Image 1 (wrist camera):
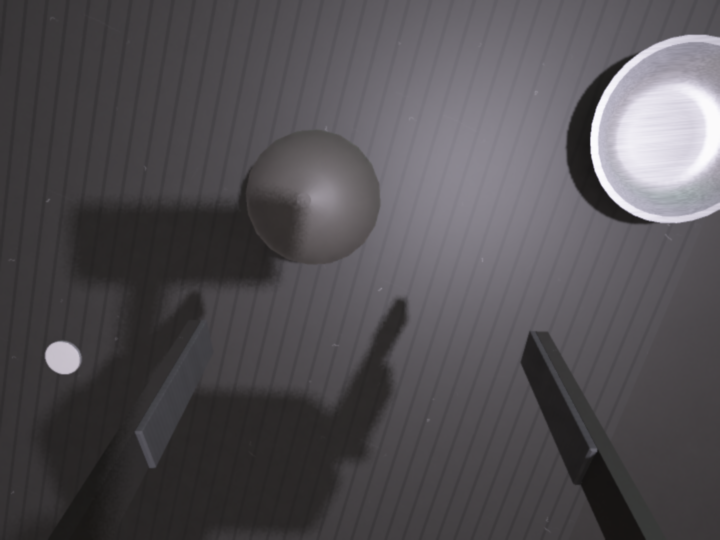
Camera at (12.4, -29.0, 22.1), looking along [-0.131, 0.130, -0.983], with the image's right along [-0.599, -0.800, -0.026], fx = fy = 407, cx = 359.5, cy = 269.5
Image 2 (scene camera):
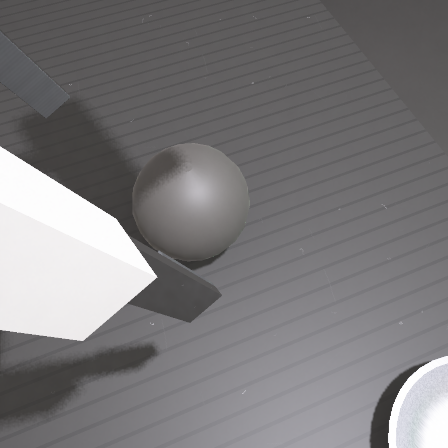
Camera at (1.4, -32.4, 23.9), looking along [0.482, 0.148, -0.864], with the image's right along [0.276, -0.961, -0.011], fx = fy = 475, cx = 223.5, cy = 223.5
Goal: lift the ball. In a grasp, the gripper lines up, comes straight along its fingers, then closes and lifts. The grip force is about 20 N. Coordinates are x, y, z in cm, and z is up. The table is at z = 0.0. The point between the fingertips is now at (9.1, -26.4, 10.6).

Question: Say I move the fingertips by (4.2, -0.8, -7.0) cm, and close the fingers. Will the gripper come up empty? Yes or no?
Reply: No

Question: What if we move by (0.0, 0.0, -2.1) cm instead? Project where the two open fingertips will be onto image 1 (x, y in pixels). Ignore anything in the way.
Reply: (233, 315) and (501, 324)

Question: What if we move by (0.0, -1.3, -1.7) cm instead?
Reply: (259, 296) and (539, 305)
